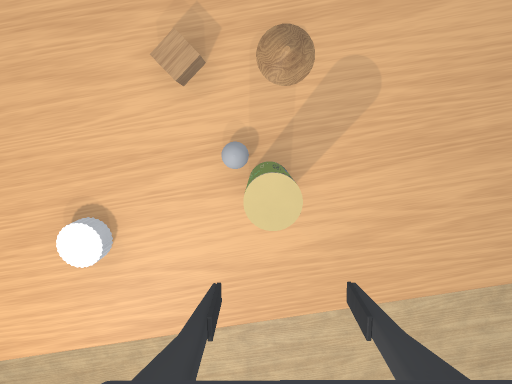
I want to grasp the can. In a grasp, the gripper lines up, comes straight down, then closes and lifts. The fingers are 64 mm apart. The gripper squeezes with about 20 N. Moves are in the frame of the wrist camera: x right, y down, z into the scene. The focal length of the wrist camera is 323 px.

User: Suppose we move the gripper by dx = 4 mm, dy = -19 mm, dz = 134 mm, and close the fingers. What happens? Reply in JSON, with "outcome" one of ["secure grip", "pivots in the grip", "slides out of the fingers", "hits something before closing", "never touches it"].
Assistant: {"outcome": "slides out of the fingers"}
